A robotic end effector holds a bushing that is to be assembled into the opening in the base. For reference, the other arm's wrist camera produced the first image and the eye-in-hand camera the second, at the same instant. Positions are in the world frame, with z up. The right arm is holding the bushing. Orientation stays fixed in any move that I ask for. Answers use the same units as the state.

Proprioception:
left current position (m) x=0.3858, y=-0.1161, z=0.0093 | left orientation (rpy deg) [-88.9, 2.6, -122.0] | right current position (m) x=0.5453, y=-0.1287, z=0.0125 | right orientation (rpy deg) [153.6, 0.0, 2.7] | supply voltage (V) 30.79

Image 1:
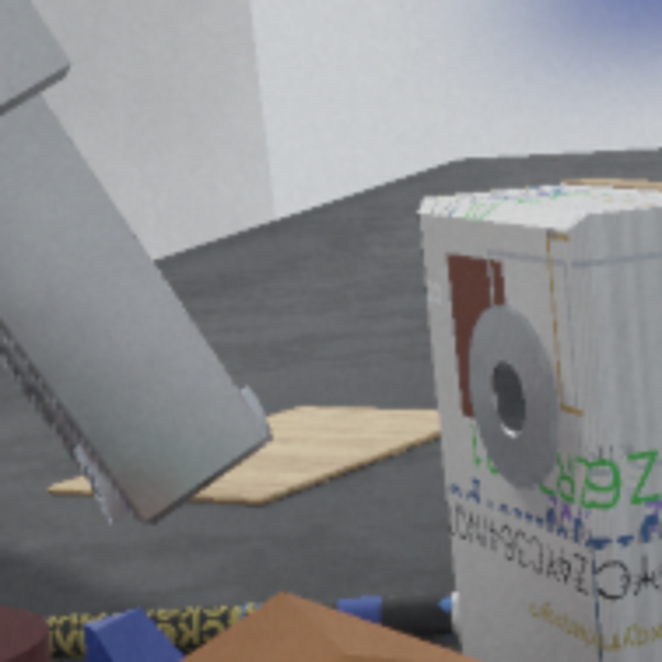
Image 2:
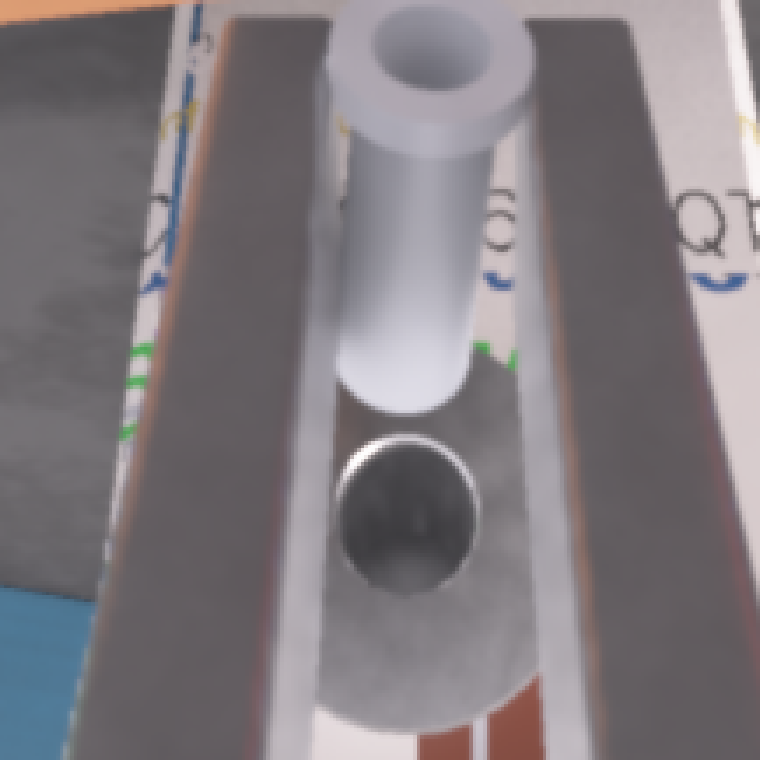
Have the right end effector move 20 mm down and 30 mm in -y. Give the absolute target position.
x=0.5453, y=-0.1587, z=-0.0075
